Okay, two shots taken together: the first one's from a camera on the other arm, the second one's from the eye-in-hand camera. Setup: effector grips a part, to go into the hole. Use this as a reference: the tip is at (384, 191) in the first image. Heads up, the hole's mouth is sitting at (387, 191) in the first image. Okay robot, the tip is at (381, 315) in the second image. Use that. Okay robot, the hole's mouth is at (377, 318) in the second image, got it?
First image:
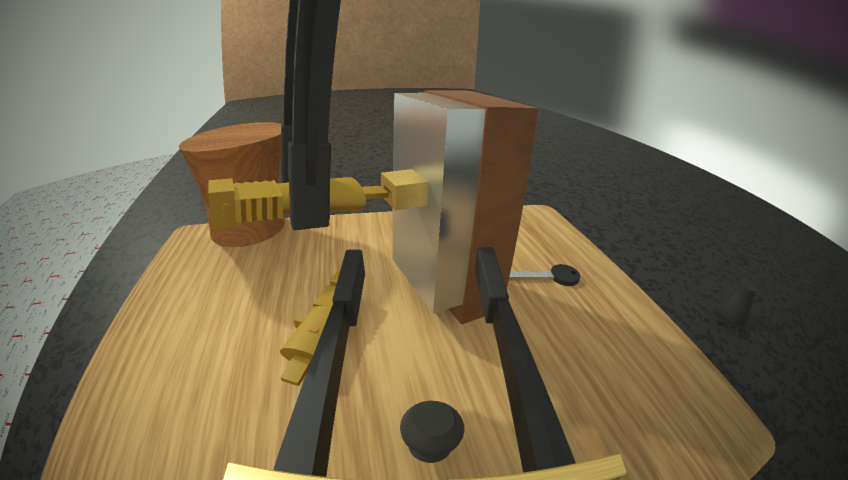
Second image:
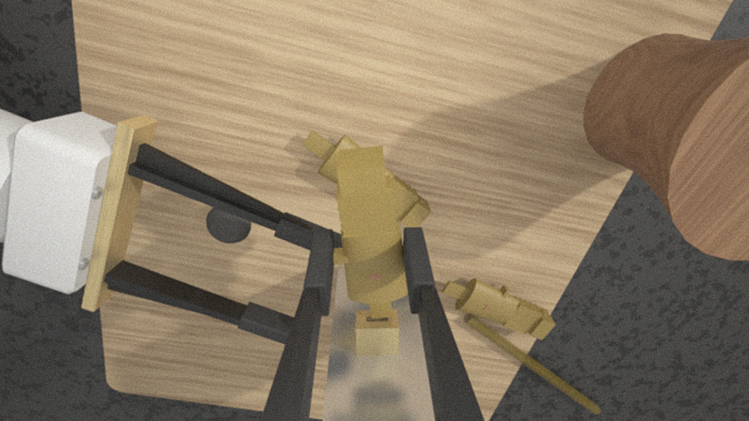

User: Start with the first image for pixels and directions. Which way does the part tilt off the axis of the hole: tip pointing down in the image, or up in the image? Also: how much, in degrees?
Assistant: 4.8° down

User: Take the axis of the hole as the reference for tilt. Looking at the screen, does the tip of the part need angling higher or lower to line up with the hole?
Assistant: Higher
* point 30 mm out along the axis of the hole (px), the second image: (376, 258)

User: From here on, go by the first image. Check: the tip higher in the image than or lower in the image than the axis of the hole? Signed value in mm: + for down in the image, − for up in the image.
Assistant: +0.1
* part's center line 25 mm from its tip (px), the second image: (375, 271)
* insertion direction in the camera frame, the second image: [0.01, 0.89, 0.45]
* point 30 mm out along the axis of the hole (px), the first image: (318, 201)
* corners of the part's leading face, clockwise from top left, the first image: (380, 186), (388, 192), (388, 197), (379, 190)

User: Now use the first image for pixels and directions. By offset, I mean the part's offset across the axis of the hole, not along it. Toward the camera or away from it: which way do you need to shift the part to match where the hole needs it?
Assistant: Toward

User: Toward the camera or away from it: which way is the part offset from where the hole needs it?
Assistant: Away
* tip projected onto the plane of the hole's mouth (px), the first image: (386, 191)
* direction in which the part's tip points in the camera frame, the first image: [0.83, -0.10, 0.54]

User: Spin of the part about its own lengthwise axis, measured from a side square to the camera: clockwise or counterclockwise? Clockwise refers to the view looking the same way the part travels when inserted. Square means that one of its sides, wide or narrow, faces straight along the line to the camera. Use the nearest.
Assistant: clockwise

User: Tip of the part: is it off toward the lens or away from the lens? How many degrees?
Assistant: Away from the lens, 8.0°

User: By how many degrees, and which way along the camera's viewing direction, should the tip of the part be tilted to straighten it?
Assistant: 8.0° toward the camera
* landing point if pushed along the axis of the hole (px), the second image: (381, 317)
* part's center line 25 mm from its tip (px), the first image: (329, 194)
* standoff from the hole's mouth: 0.9 mm
